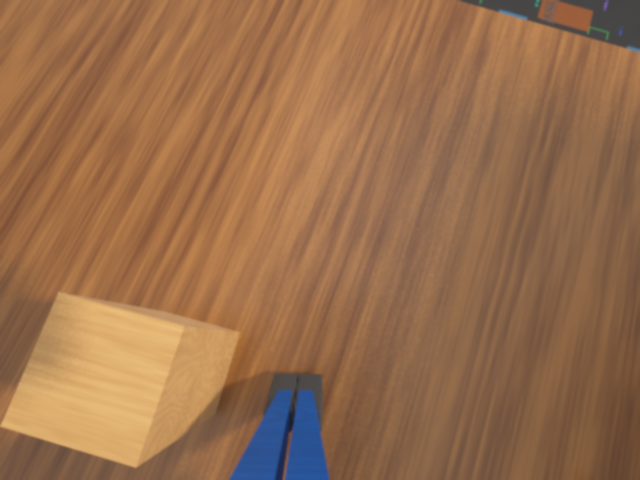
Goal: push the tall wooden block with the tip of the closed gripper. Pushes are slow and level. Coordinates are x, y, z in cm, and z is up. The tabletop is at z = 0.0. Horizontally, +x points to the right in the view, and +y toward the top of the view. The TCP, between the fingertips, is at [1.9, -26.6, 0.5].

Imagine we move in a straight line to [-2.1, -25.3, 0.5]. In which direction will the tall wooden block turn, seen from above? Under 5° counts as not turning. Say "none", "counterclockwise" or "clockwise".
counterclockwise
